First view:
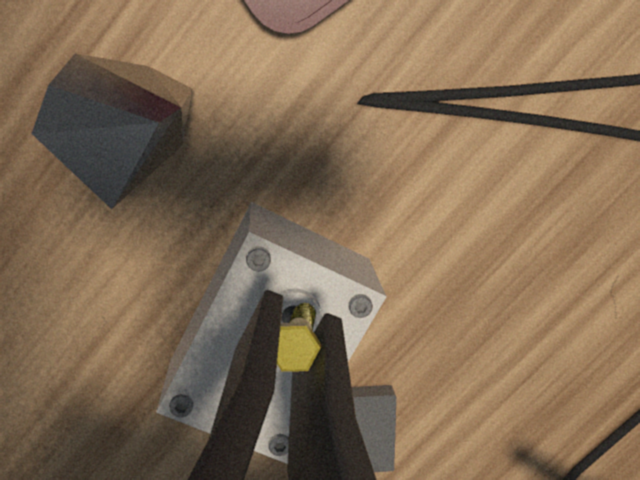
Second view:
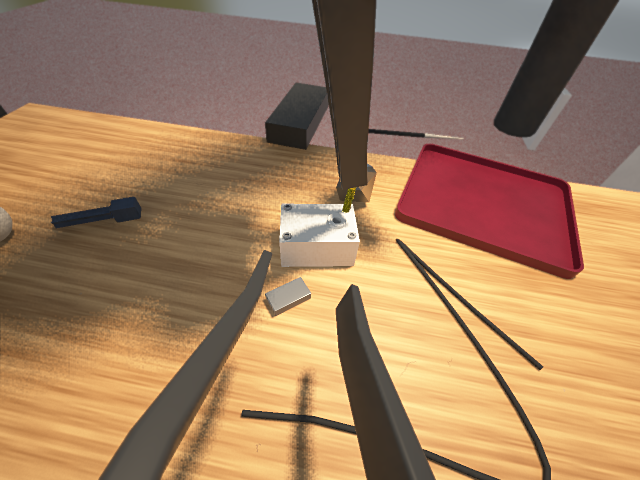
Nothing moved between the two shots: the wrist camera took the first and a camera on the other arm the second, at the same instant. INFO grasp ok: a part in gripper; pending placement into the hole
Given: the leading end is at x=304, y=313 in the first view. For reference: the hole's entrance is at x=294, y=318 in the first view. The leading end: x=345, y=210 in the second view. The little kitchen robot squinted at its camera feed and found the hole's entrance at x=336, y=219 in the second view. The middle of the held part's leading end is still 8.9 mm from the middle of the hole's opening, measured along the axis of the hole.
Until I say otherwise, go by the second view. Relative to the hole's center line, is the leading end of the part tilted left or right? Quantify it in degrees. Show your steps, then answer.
Leading end at x=345, y=210
10 mm back along its center line: x=348, y=199
If it were straight, that would be at x=347, y=201
The difference has a component of 1.4 px right
At about 1.32 px/mm, that's 1.4 / 1.32 = 1.1 mm
Its back end leans asin(1.1 / 10) = 6° that way, so its leading end points left
So: left, 6°
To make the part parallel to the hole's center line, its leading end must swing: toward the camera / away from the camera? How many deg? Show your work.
If it were straight, the part would be seen about 47° from end-on
It's seen about 61° from end-on
Its back end leans 61 - 47 = 14° away from the camera, so its leading end points toward the camera
So: away, 14°
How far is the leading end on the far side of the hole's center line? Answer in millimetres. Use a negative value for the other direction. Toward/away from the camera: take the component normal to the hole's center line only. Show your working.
The second view: leading end at x=345, y=210, hole at x=336, y=219
The first view: leading end at x=304, y=313, hole at x=294, y=318
Let g be the gap along the axis, d the offset away from the second view's camera, and s the offset to the right in the second view
s ≈ 5.9 mm
In the second view it looks 7.4 mm out along the axis: 0.71 g + 0.7 d - 0.01 s = 7.4
In the first view it looks -1.1 mm out along the axis: 0.42 g - 0.63 d - 0.65 s = -1.1
Solving: g = 8.9 mm, d = 1.6 mm
So: +1.6
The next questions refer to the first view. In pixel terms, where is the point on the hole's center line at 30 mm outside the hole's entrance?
x=299, y=373
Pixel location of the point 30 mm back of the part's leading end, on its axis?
x=296, y=340
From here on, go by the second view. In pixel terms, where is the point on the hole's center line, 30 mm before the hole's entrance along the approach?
x=340, y=190
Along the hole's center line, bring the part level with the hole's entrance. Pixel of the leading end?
x=344, y=219
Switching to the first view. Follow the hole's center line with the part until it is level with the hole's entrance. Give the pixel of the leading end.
x=302, y=299
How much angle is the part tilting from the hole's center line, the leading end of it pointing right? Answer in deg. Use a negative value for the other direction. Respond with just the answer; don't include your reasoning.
+5
